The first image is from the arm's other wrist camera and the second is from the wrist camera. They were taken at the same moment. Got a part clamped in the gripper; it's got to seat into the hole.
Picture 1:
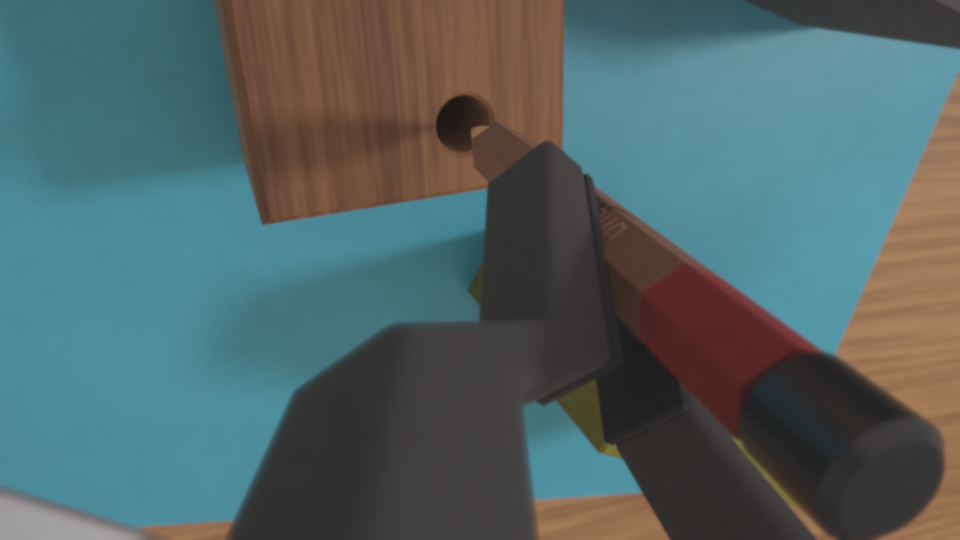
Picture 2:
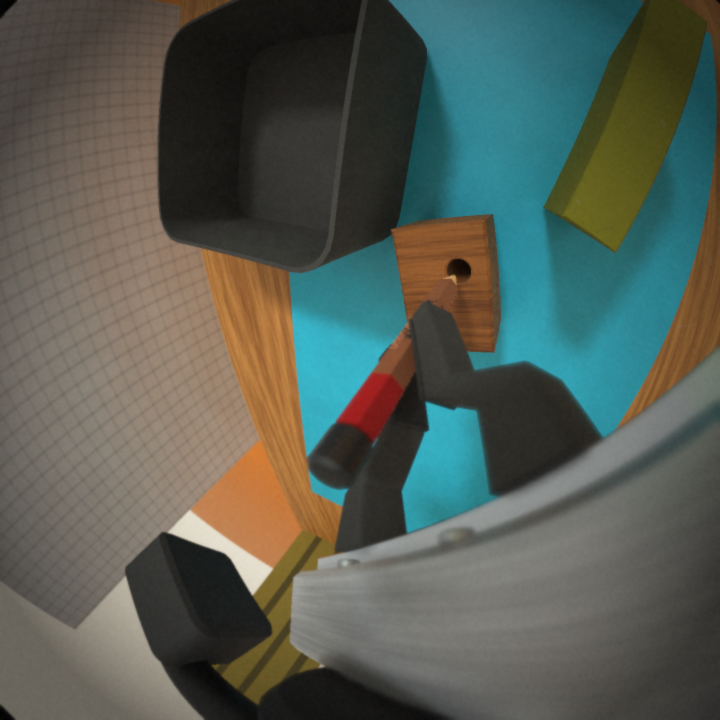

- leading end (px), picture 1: (473, 129)
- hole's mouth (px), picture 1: (464, 125)
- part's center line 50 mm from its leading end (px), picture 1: (573, 216)
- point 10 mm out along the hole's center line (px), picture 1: (482, 137)
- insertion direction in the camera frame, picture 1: [-0.35, -0.40, 0.85]
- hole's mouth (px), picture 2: (458, 271)
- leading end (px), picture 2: (454, 275)
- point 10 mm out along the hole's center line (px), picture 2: (454, 277)
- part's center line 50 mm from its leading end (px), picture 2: (420, 331)
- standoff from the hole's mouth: 6.2 mm
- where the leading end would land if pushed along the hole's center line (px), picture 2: (457, 272)
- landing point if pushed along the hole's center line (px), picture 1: (462, 122)
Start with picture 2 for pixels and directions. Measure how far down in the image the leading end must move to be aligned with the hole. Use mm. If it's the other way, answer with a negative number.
-0.5
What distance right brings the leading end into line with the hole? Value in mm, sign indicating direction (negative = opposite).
0.5
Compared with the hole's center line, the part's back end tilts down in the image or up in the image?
down
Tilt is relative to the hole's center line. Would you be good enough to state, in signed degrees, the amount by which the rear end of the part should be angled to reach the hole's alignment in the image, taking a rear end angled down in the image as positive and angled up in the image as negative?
-5°
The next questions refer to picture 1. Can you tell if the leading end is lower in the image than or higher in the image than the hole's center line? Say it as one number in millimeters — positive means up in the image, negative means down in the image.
0.6
